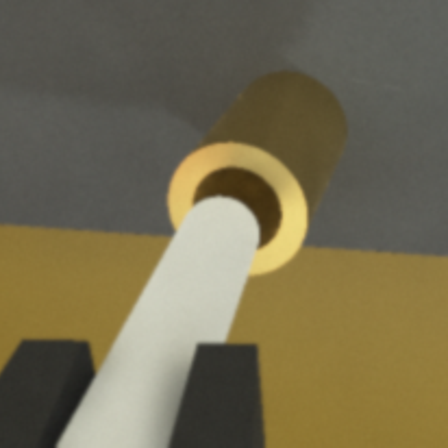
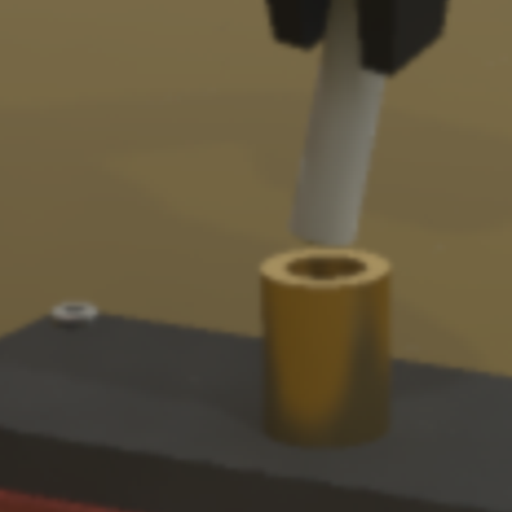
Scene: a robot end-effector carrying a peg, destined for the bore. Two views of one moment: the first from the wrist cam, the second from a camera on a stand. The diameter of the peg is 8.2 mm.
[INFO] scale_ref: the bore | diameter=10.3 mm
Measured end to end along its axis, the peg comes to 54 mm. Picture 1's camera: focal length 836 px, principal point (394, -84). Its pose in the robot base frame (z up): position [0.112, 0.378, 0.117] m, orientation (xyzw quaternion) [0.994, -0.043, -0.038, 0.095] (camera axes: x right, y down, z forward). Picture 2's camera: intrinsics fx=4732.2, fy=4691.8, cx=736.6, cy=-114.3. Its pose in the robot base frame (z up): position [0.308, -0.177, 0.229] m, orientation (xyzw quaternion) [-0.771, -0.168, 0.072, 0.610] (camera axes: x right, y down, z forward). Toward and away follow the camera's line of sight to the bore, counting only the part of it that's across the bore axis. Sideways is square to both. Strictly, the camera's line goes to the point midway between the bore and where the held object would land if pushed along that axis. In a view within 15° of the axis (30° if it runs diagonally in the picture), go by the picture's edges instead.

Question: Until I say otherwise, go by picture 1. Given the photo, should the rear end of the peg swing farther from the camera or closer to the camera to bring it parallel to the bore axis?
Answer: Farther
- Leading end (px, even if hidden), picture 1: (221, 232)
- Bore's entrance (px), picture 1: (237, 209)
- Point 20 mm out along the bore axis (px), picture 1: (159, 332)
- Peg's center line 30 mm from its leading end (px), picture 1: (132, 432)
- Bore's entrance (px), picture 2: (325, 267)
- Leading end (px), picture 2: (320, 238)
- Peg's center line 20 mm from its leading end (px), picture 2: (349, 84)
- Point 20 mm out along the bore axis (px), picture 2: (324, 112)
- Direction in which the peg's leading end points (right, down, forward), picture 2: [-0.19, 0.96, 0.18]
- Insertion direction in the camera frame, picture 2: [-0.01, 0.98, 0.21]
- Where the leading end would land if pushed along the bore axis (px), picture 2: (320, 267)
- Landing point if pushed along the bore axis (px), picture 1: (233, 213)
